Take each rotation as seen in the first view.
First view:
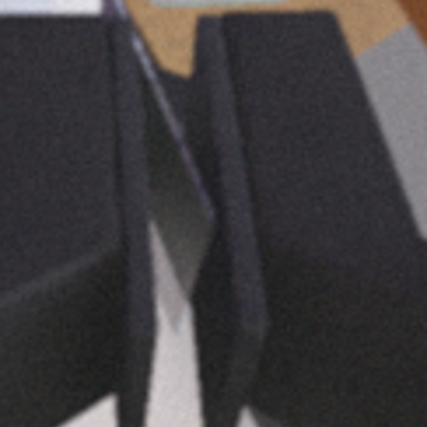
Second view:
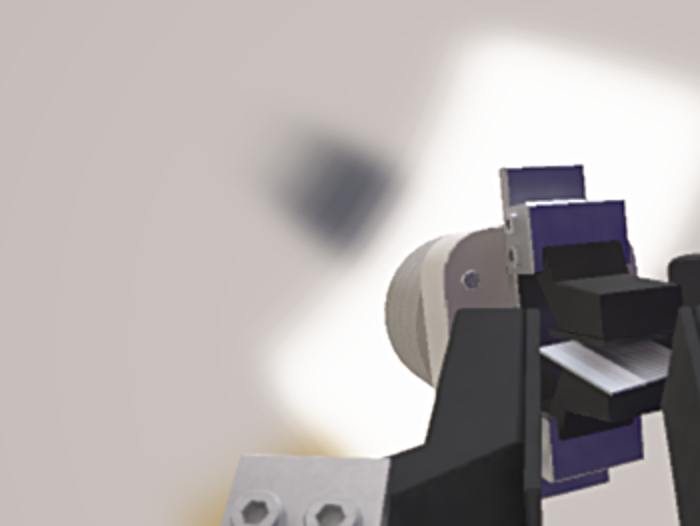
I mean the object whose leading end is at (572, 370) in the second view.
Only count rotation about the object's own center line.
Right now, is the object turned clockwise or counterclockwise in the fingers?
counterclockwise
